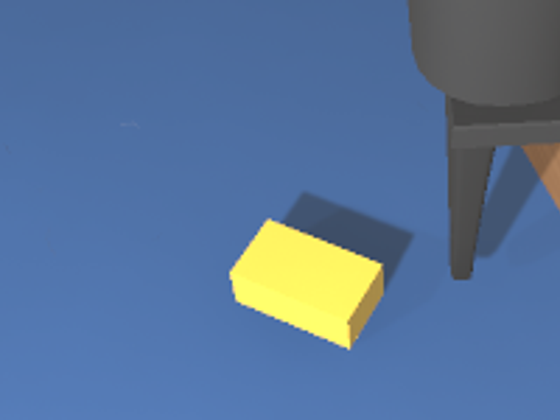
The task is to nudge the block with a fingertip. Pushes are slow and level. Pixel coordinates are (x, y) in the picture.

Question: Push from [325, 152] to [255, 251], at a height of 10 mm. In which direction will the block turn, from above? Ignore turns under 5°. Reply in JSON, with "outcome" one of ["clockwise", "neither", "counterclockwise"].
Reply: {"outcome": "counterclockwise"}
